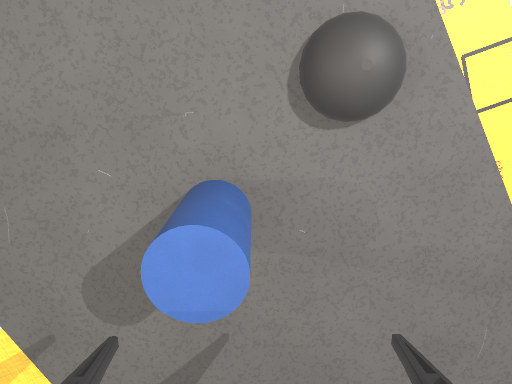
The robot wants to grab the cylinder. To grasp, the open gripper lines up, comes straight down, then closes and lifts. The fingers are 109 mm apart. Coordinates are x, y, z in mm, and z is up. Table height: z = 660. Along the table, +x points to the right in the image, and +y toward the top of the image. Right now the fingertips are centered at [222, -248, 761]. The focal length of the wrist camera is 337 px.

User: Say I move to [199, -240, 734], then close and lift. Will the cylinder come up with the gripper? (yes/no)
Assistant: yes

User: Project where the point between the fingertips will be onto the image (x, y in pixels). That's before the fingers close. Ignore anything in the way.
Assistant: [206, 286]

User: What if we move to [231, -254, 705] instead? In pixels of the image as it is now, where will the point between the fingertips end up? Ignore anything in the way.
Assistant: [270, 281]

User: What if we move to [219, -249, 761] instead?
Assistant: [247, 342]

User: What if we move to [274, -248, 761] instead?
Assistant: [385, 339]

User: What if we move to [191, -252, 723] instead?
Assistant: [193, 296]
